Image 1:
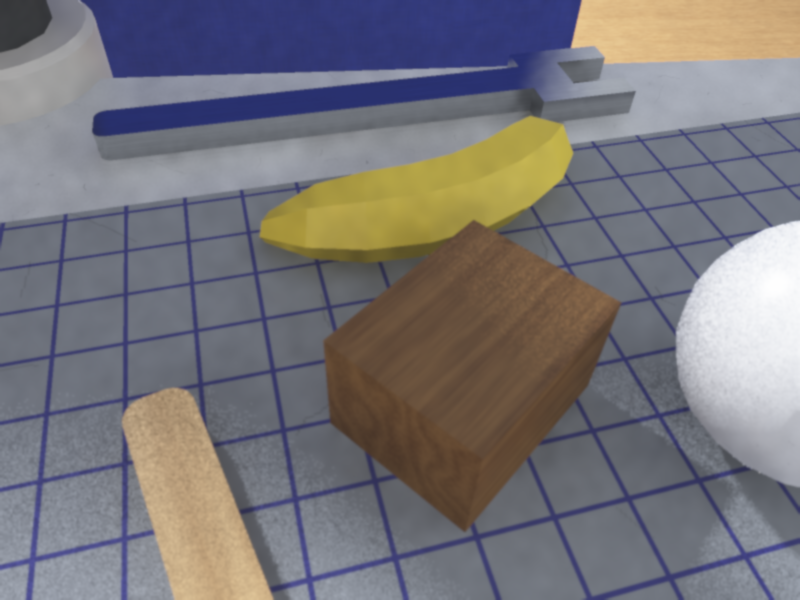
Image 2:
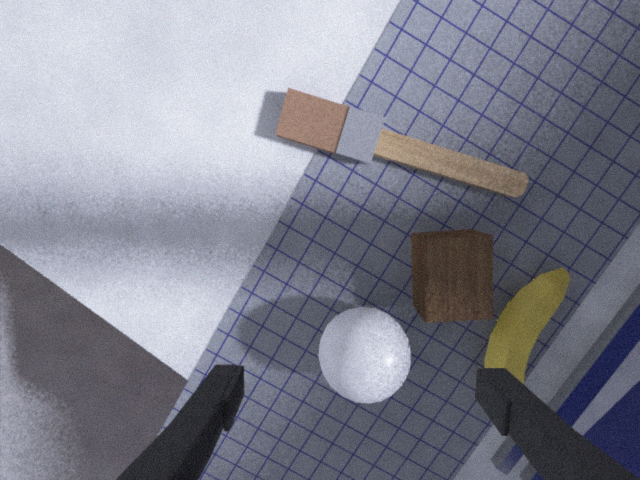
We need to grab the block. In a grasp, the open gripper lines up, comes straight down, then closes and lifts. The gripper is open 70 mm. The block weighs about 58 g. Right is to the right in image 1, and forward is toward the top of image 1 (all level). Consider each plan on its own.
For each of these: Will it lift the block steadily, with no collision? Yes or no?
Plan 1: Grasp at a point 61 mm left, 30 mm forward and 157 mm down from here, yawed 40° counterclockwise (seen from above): No
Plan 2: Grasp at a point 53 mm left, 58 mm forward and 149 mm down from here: Yes
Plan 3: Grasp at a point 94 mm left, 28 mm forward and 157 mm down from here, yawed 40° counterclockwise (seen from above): No
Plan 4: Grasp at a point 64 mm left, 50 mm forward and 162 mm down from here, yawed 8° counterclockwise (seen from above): Yes
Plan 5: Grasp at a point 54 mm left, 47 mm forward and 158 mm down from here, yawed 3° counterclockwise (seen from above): Yes
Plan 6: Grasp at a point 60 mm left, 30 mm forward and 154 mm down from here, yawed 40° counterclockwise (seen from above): No
